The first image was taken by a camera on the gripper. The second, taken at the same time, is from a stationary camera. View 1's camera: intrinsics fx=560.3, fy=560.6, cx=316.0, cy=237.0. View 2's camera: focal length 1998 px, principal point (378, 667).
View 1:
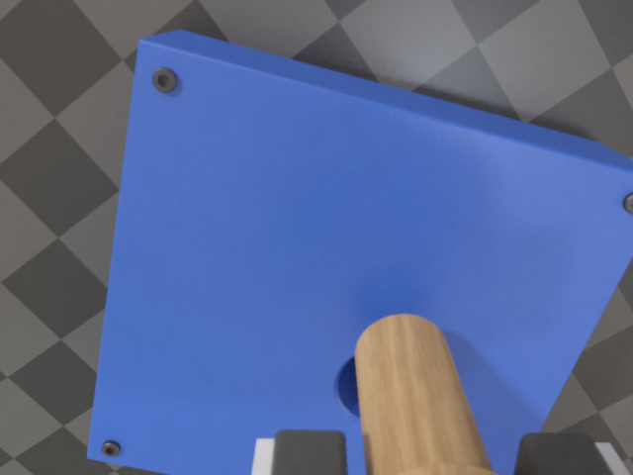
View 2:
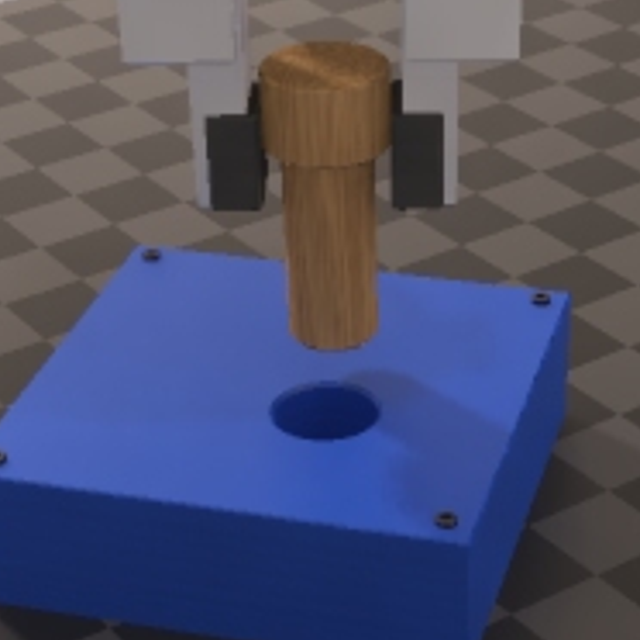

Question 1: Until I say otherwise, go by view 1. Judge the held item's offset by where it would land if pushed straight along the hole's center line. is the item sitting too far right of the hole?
yes
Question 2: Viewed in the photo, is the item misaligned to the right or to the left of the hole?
Right
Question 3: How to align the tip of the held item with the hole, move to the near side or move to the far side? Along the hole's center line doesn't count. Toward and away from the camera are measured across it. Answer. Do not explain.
far side
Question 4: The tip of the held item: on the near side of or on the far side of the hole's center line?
near side
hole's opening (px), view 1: (384, 388)
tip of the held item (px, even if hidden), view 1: (400, 350)
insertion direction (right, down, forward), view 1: [0.01, -0.40, 0.92]
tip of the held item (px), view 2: (334, 332)
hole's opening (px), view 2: (325, 410)
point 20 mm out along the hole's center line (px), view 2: (322, 320)
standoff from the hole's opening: 8.5 mm
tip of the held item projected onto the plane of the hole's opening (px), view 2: (335, 369)
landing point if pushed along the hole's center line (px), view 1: (395, 327)
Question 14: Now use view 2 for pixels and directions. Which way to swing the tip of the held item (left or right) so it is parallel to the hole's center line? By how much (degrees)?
0 degrees
